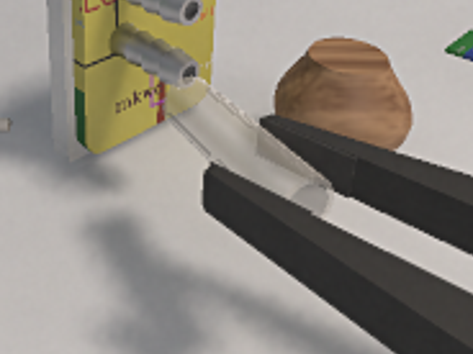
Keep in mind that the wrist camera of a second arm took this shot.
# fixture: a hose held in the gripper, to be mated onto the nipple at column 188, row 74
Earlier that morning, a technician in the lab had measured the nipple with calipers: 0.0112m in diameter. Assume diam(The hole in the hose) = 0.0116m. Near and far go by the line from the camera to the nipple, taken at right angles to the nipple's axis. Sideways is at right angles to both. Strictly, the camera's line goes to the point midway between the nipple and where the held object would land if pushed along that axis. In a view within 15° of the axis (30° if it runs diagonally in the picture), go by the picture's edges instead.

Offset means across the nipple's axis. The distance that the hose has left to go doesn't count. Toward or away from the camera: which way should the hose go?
Away from the camera
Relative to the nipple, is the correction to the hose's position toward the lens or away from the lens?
Away from the lens
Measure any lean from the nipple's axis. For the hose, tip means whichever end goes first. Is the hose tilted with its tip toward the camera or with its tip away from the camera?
It's tilted 13° with its tip away from the camera.
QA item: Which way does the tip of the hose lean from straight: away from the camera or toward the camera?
The tip leans 13° away from the camera.
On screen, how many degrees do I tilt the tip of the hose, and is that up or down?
8°, down
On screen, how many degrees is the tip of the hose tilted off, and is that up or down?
8°, up
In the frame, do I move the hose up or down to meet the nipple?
up
